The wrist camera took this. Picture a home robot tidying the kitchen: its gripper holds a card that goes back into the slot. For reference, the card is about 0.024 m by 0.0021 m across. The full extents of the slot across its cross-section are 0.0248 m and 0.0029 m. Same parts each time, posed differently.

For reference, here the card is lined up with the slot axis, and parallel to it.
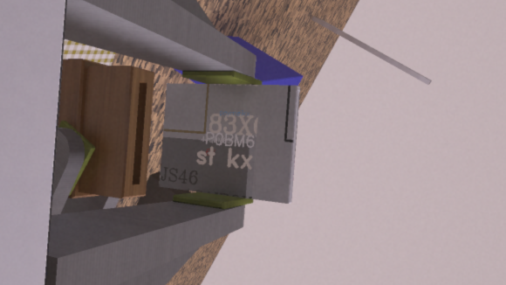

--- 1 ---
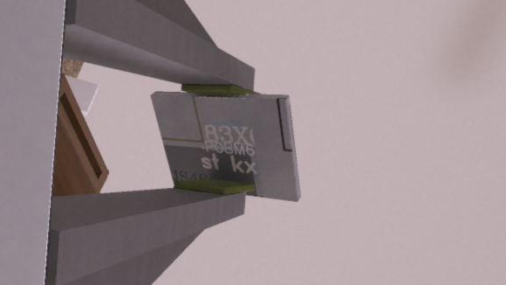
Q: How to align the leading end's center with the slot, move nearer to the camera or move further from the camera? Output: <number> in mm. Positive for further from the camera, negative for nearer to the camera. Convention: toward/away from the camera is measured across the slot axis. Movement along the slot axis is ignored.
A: -1.3
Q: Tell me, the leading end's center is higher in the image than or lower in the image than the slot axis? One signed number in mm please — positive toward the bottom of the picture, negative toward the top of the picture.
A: 1.4
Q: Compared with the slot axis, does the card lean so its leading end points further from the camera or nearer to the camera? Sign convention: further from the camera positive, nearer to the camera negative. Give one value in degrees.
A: 14
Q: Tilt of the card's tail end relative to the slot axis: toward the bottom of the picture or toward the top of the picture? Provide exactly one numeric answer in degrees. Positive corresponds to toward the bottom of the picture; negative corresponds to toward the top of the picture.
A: 6
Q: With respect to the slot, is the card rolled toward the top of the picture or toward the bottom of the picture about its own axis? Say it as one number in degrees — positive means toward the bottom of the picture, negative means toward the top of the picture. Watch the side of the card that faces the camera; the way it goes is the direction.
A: -10
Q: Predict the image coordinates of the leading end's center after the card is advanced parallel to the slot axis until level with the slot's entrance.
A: (85, 144)
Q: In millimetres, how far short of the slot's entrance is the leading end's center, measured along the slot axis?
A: 20.4 mm

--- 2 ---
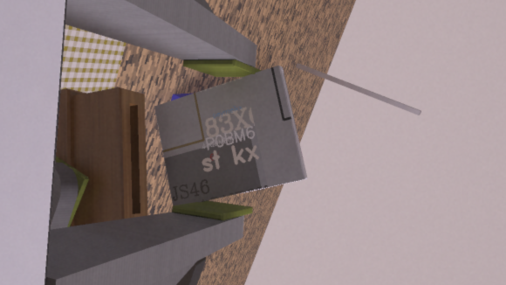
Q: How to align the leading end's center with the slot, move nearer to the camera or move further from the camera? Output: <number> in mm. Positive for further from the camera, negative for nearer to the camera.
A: -6.0
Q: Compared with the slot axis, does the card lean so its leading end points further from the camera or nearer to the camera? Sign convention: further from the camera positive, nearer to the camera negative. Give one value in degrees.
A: -1
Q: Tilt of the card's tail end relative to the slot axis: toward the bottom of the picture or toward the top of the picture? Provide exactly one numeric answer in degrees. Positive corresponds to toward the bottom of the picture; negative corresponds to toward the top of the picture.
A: -8
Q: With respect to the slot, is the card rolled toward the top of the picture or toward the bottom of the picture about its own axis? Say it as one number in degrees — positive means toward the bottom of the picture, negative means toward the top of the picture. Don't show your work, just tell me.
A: 3
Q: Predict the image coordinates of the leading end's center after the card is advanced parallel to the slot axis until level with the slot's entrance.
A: (151, 158)
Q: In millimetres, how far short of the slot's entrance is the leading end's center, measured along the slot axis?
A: 4.1 mm

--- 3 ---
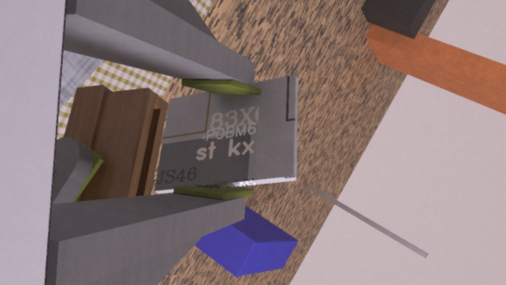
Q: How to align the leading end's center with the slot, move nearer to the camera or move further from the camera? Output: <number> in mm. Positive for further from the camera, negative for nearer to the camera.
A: 4.3
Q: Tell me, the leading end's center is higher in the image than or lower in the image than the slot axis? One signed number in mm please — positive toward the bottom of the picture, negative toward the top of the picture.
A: -1.5
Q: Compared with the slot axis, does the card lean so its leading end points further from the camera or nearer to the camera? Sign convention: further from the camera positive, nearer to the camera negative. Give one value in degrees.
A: -3
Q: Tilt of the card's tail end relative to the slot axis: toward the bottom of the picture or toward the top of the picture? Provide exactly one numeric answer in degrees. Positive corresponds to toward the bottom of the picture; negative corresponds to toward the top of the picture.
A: -5
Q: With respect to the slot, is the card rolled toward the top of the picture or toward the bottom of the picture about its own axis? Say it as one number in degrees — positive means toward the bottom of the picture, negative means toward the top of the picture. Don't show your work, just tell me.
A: -6
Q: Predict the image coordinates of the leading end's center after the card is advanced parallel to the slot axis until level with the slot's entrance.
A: (137, 145)
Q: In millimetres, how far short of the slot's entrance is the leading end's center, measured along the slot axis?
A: 7.7 mm
